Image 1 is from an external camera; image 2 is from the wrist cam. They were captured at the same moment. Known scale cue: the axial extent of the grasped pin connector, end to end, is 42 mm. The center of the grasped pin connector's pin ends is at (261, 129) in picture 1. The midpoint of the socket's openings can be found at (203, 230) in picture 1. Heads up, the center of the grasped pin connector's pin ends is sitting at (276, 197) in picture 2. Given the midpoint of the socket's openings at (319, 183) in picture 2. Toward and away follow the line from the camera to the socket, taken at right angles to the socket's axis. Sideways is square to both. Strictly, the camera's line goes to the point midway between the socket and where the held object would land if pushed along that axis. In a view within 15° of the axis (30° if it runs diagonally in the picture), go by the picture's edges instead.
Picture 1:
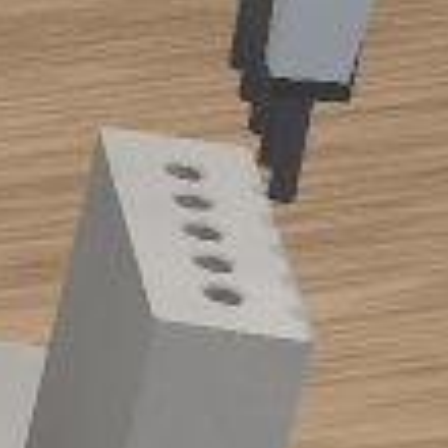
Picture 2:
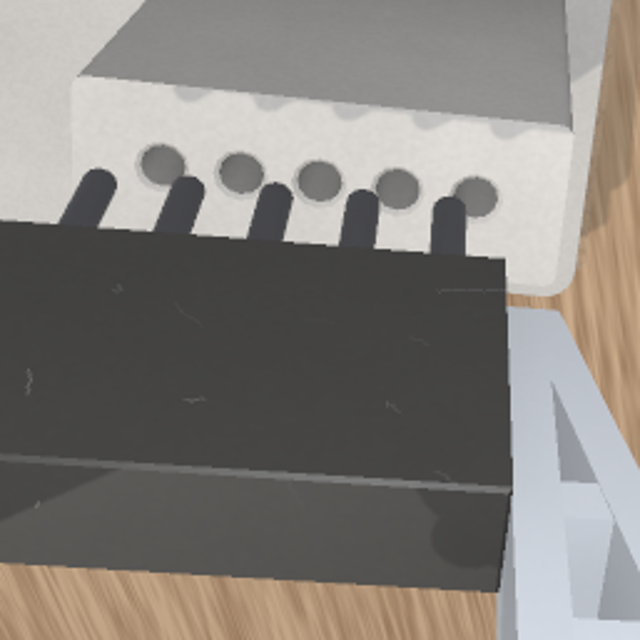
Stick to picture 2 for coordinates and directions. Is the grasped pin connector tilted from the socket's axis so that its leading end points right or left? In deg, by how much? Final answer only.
4° left

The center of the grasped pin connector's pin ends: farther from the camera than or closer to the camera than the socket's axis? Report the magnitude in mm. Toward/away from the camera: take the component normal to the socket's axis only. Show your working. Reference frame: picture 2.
Picture 2: leading end at (276, 197), socket at (319, 183)
Picture 1: leading end at (261, 129), socket at (203, 230)
Let g be the gap along the axis, d the offset away from picture 2's camera, and s the offset to the right in picture 2
s ≈ -3.4 mm
In picture 2 it looks 2.4 mm out along the axis: 0.45 g + 0.89 d + 0.02 s = 2.4
In picture 1 it looks 12.7 mm out along the axis: 0.91 g + 0.02 d - 0.4 s = 12.7
Solving: g = 12.5 mm, d = -3.6 mm
=> 3.6 mm closer

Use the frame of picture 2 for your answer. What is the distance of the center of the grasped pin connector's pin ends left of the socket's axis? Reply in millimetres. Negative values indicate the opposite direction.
+3.4

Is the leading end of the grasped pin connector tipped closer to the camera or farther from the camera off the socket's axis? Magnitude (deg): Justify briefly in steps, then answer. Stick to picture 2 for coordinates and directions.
Leading end at (276, 197)
30 mm back along its center line: (219, 405)
If it were straight, that would be at (200, 379)
The difference has a component of 18.6 px farther from the camera
At about 11.82 px/mm, that's 18.6 / 11.82 = 1.6 mm
Its back end leans asin(1.6 / 30) = 3° that way, so its leading end points closer to the camera
=> 3° closer
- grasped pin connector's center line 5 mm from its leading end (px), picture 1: (268, 90)
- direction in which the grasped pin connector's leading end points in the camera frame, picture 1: [-0.08, 0.90, 0.43]
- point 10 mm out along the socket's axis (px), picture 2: (303, 228)
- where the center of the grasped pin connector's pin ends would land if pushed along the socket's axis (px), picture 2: (298, 143)
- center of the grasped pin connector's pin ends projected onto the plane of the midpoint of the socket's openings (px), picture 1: (236, 226)
